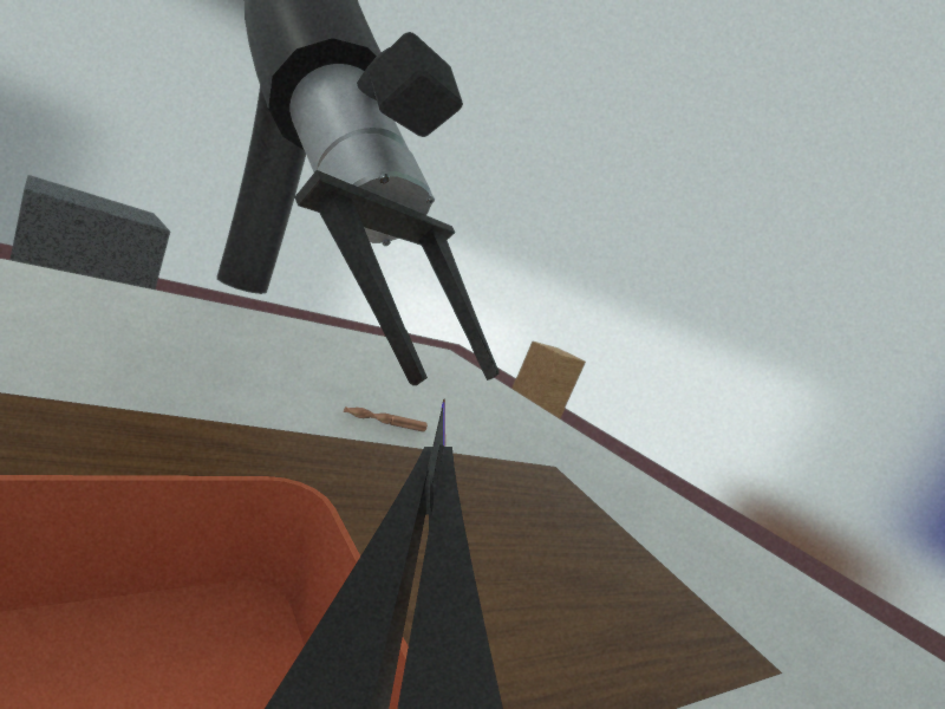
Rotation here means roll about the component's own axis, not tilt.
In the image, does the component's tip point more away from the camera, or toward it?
Away

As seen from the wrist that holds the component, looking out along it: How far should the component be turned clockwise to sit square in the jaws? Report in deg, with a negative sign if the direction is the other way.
0
